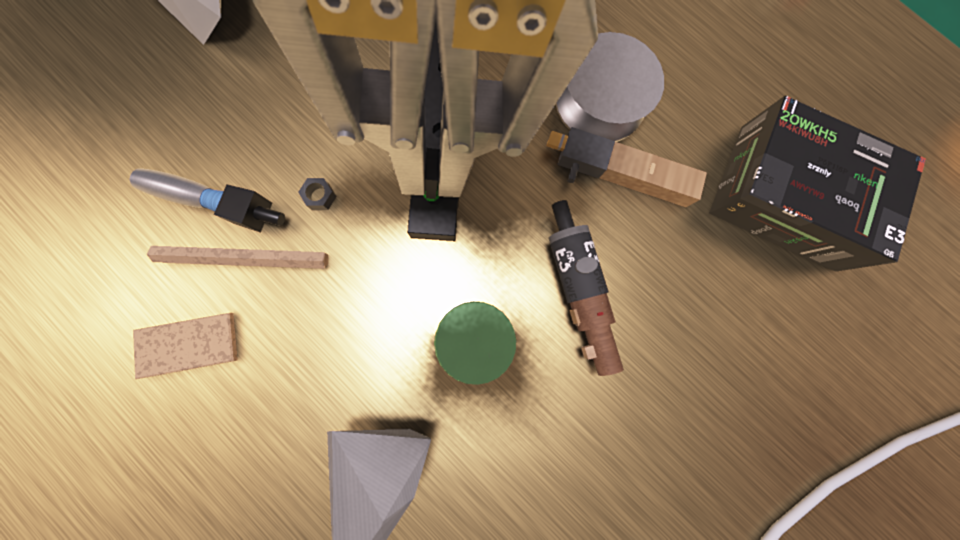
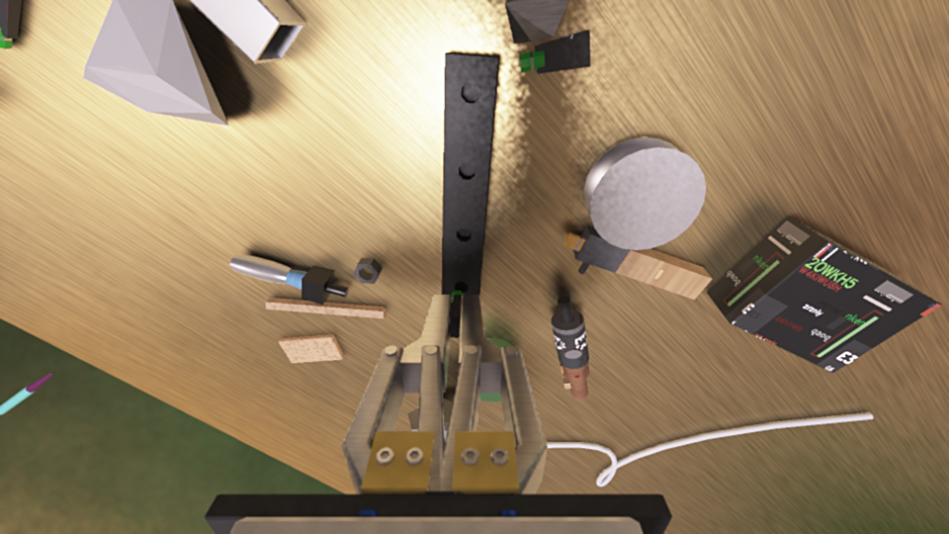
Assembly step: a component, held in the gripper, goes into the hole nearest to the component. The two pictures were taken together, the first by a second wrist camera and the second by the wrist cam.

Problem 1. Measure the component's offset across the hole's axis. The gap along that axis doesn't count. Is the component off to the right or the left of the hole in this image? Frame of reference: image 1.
The left
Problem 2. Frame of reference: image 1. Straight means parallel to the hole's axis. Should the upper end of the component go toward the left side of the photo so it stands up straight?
Yes
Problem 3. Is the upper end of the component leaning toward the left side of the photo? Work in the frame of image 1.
No
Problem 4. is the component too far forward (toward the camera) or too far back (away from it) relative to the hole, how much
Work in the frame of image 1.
too far forward, 1 mm
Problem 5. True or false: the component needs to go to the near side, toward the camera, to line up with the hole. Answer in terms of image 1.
False
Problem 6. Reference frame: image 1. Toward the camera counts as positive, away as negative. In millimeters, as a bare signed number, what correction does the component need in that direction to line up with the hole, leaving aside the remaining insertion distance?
-1
